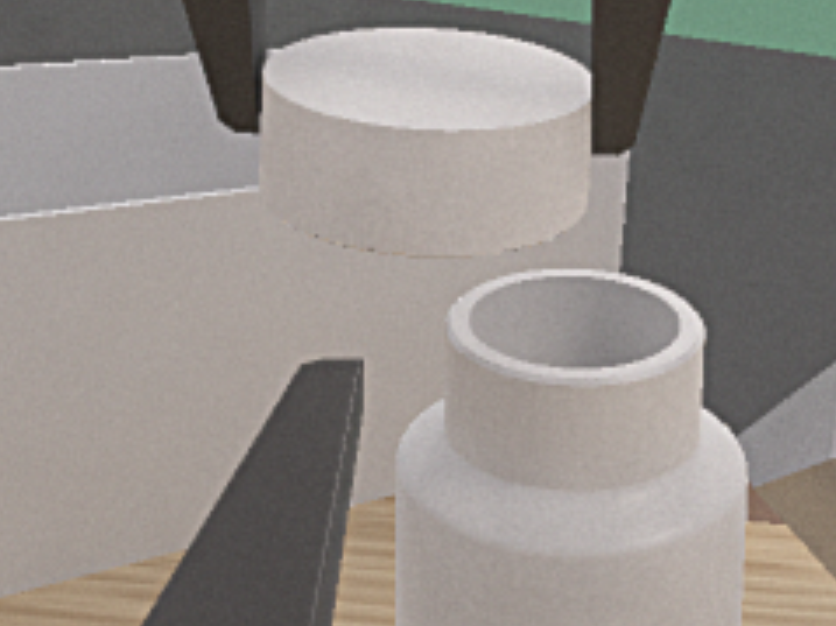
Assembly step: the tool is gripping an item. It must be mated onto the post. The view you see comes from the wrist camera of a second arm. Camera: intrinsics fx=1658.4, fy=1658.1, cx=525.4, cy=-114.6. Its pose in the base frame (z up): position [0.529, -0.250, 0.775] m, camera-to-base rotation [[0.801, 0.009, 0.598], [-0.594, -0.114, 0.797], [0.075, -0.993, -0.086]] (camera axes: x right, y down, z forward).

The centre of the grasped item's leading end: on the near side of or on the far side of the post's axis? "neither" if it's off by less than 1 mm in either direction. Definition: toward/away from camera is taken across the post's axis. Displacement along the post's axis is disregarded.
near side
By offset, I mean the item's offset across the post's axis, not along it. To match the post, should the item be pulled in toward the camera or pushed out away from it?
Pushed out
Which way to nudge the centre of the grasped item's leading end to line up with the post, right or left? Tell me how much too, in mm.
right, 19.3 mm
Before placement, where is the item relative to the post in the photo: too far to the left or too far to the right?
It's too far to the left.
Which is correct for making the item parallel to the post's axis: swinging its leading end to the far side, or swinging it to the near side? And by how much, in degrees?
near side, 0.5°
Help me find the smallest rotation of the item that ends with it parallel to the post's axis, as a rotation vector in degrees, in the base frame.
[-2, -2, 0]
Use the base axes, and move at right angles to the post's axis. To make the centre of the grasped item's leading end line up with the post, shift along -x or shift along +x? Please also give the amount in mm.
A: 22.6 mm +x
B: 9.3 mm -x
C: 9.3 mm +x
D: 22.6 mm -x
A
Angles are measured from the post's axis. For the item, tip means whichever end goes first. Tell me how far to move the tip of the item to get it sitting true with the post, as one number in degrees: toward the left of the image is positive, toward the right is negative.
-2.7°
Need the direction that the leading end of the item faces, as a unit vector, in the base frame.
[0.07, 0.08, -0.99]
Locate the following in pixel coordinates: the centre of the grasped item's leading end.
[424, 190]
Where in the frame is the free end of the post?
[574, 319]
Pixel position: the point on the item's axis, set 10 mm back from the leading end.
[428, 112]
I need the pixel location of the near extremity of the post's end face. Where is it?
[579, 377]
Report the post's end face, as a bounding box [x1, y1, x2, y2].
[450, 269, 699, 377]
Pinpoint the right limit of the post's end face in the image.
[698, 321]
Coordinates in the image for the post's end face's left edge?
[450, 317]
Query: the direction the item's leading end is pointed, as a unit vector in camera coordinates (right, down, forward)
[-0.07, 0.98, 0.19]
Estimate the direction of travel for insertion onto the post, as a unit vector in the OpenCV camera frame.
[-0.02, 0.98, 0.18]
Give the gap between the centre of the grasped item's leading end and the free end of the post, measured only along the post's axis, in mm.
22.1 mm
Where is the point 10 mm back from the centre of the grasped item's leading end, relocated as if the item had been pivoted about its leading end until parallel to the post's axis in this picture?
[424, 112]
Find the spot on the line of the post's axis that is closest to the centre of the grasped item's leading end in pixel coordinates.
[578, 159]
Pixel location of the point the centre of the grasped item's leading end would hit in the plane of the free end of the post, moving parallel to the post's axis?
[423, 359]
